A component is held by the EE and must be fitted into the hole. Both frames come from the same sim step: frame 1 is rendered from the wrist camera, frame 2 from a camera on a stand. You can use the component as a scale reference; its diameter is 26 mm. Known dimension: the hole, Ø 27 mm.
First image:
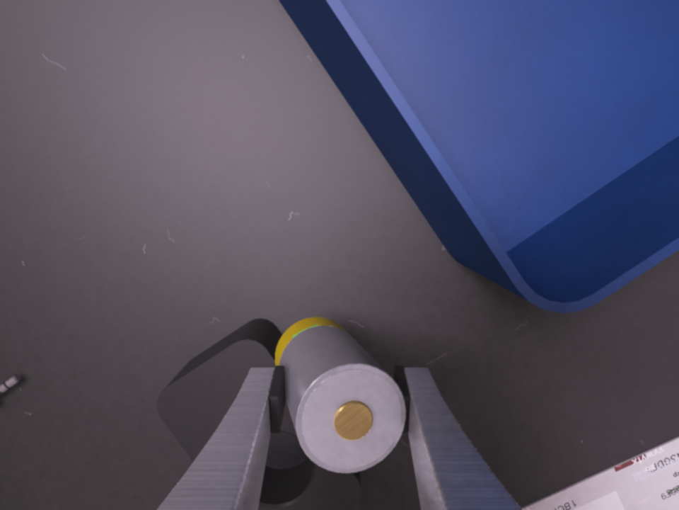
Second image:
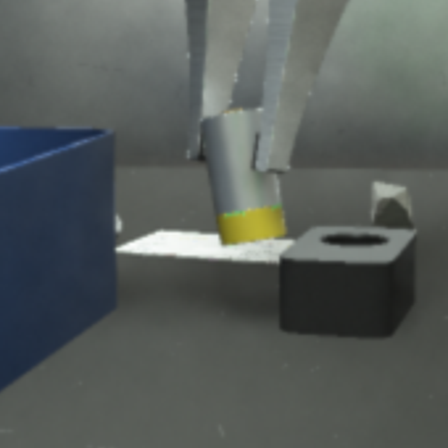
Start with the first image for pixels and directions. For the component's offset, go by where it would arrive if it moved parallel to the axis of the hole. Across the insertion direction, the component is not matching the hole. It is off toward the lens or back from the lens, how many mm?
Toward the lens, 42.8 mm.
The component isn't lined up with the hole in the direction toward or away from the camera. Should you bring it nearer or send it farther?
Farther
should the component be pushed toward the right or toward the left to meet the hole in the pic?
toward the left
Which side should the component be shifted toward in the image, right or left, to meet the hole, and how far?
Left, 6.2 mm
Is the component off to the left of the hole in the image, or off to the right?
It's off to the right.
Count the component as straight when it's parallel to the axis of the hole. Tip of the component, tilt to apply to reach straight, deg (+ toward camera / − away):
4°
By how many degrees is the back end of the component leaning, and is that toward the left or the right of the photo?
12°, toward the right.
